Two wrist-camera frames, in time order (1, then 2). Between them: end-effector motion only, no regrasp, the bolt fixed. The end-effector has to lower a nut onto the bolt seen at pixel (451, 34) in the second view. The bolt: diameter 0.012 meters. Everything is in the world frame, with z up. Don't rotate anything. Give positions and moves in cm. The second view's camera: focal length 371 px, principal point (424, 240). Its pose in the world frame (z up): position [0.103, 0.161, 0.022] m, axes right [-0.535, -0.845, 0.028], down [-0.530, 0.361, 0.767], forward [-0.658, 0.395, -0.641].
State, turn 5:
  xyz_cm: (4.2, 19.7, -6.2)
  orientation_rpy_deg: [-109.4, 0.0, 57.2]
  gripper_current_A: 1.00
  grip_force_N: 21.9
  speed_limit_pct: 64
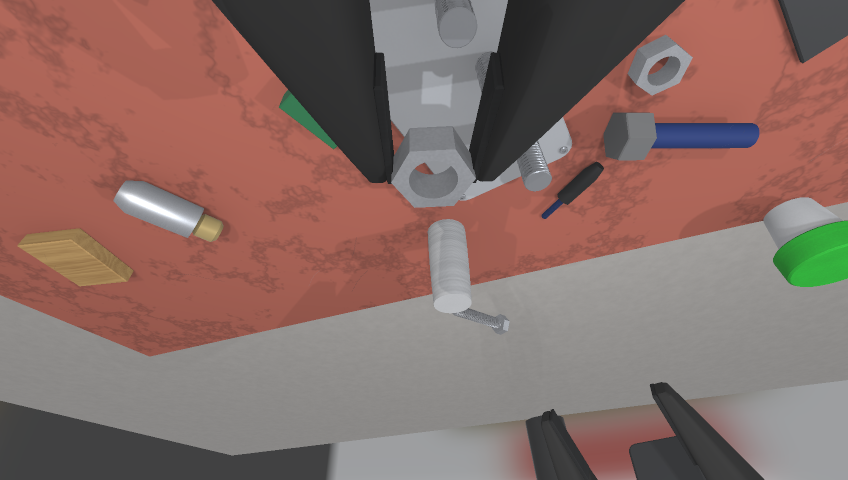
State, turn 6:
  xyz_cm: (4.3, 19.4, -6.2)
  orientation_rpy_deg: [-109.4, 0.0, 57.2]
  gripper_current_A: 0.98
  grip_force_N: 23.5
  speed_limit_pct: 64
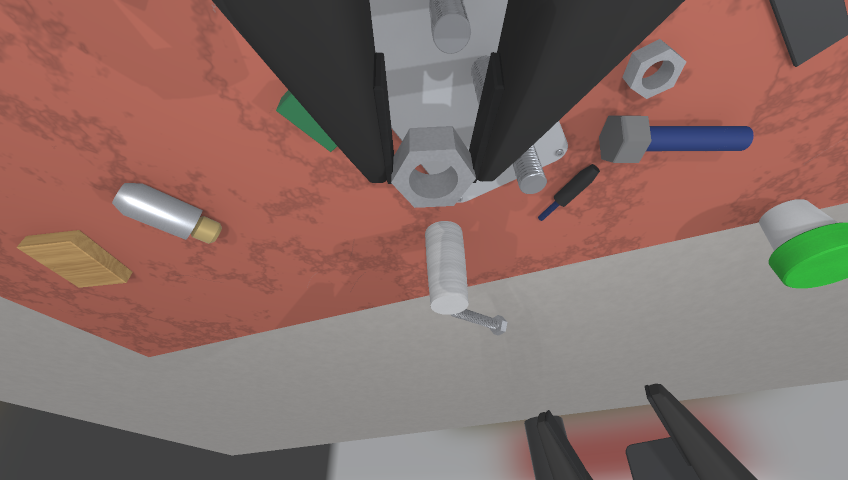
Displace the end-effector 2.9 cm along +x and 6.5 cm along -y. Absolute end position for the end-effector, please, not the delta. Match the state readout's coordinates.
(7.2, 12.9, -6.2)

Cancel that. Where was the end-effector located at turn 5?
(4.2, 19.7, -6.2)
